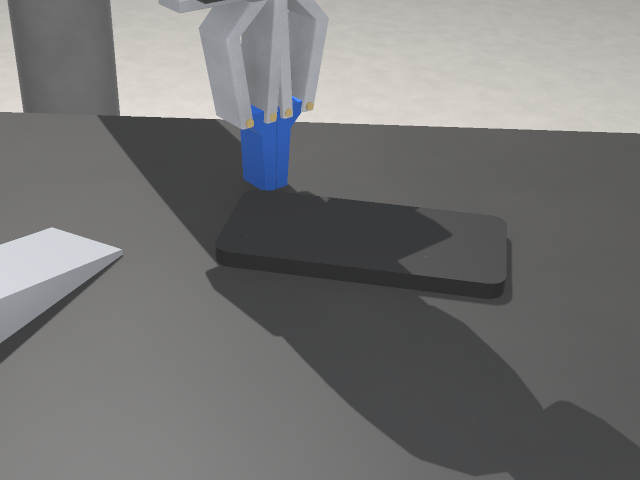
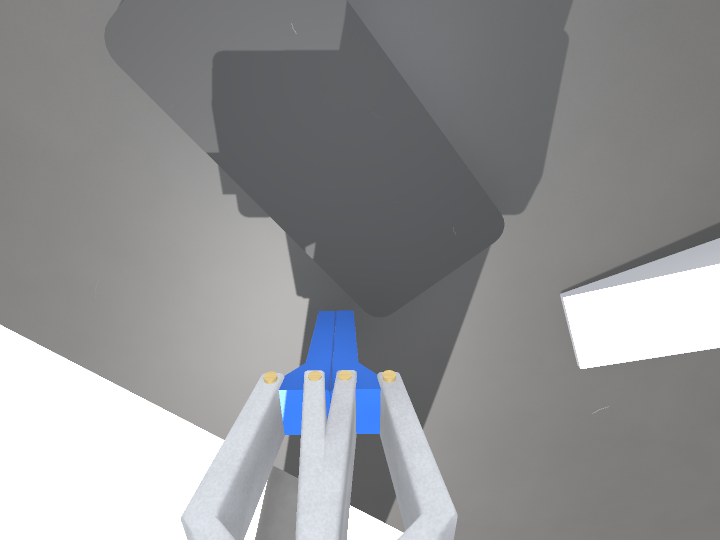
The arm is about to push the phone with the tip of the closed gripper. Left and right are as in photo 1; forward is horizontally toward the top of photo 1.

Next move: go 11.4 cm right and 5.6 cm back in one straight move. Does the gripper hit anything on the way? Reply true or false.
true
